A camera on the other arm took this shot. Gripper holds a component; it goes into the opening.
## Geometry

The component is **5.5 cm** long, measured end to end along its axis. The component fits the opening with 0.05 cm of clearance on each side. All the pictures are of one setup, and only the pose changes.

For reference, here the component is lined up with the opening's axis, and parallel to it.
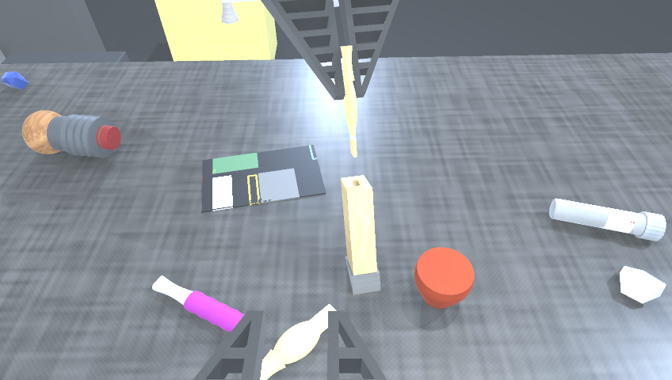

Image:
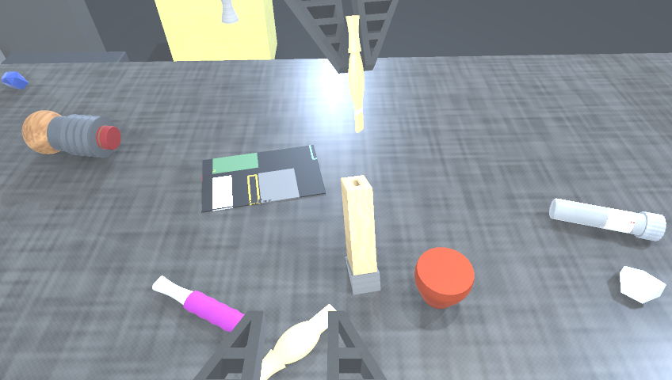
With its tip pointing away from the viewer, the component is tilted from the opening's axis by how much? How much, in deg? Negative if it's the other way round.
-0.2

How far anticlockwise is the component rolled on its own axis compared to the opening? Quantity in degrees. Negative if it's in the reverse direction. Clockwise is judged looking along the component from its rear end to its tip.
-28.5

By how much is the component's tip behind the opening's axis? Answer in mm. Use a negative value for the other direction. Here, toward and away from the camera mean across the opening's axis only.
-1.7

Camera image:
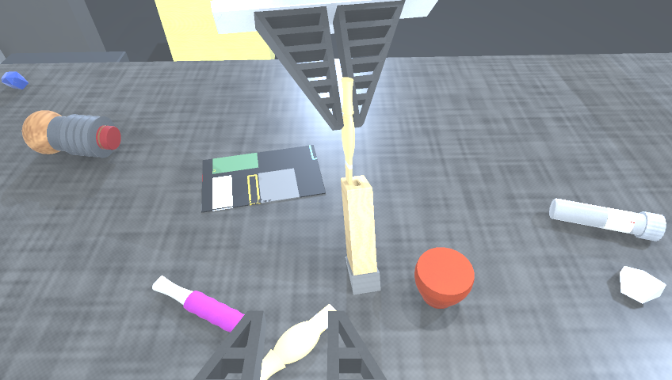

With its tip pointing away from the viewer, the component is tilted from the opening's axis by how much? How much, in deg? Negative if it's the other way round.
5.0

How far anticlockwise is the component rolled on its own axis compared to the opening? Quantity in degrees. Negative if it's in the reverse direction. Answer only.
2.9

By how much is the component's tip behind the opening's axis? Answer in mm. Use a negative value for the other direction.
1.1

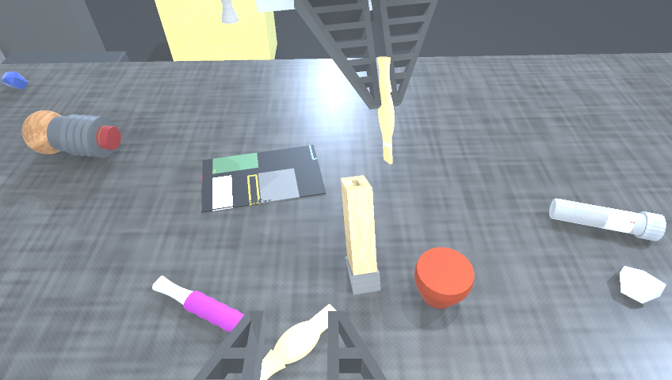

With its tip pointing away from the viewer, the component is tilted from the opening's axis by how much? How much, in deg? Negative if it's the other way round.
3.0

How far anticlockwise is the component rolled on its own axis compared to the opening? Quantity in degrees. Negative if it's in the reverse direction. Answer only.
7.8

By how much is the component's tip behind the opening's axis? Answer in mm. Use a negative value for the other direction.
7.0

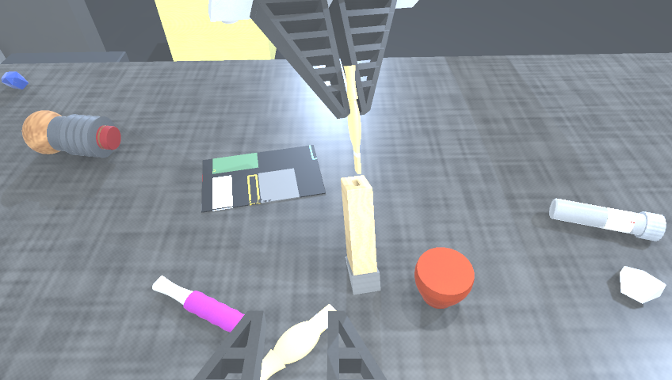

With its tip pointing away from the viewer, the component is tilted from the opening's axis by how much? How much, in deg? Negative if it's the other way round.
-4.2

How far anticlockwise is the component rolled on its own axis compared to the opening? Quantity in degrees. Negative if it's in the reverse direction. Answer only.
0.6

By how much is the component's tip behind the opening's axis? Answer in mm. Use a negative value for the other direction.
-2.1

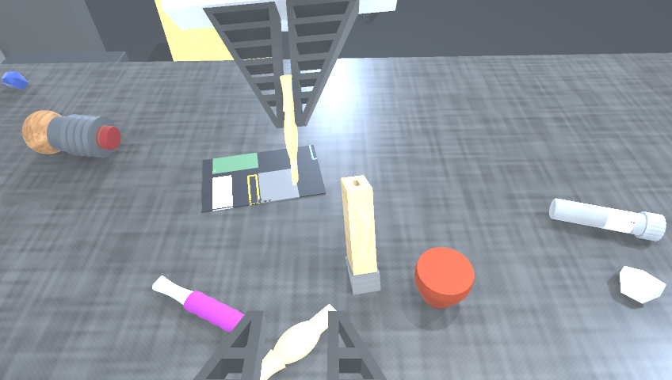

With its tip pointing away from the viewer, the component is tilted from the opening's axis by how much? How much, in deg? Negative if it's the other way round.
1.5

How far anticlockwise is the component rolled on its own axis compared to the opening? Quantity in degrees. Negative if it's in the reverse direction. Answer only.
-12.3

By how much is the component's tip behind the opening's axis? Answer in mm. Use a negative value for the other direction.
-3.7

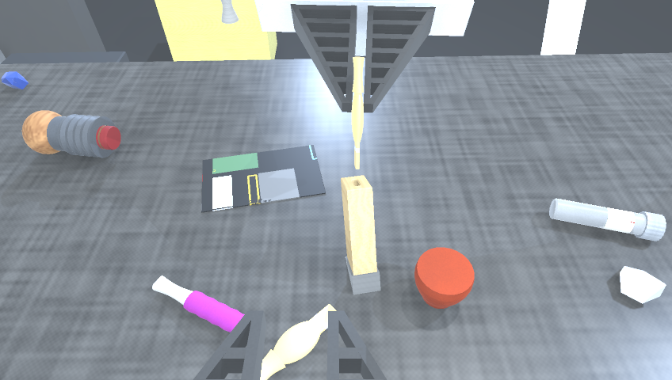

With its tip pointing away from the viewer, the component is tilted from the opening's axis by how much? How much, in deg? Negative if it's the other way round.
-0.9

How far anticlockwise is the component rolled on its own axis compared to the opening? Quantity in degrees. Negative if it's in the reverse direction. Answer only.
-5.5

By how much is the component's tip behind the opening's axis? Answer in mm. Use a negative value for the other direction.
-5.2

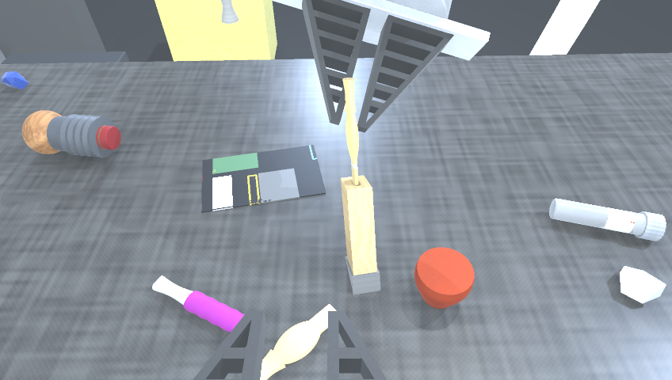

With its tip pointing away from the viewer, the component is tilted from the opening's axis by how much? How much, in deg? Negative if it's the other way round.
-0.1

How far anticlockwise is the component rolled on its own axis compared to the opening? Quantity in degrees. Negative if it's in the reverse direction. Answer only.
0.0

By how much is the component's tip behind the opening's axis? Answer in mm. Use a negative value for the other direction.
-0.3
